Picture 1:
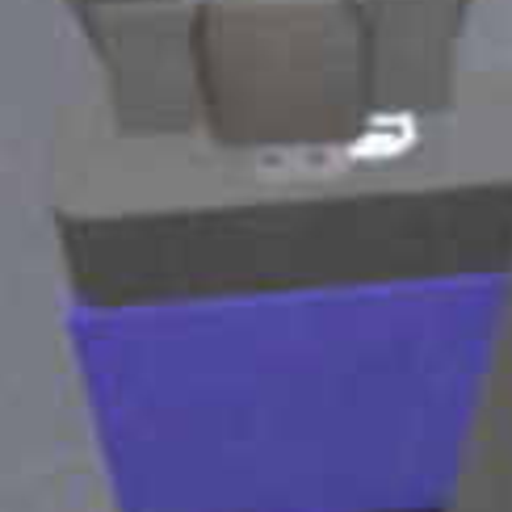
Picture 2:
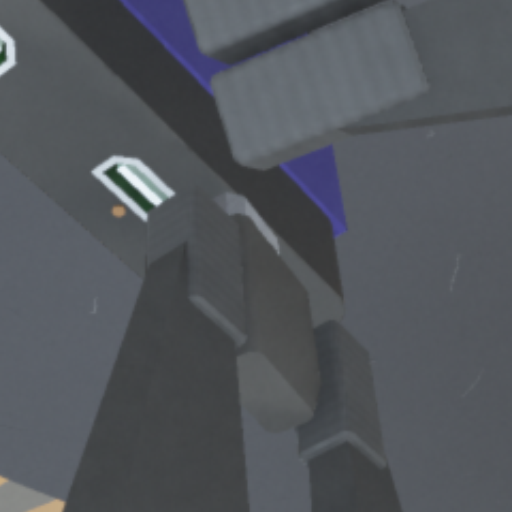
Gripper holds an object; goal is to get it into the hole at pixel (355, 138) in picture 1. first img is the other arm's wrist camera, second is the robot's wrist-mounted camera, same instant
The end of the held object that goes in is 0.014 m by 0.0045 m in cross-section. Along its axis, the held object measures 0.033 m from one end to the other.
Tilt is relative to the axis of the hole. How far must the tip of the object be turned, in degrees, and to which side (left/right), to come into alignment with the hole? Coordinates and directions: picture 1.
2 degrees, left
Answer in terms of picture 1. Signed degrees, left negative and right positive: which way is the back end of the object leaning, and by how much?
-2°
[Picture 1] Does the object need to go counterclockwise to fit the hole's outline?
Yes
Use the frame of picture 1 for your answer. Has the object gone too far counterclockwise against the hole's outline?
No
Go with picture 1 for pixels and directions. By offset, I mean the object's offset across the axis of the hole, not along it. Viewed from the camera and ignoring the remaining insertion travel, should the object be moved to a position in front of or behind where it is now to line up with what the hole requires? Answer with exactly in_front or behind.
behind
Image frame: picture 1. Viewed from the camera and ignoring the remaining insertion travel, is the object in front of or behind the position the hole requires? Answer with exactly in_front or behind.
in_front
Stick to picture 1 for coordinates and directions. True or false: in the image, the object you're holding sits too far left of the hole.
True
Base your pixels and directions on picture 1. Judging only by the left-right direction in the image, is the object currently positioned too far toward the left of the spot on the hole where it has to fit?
Yes
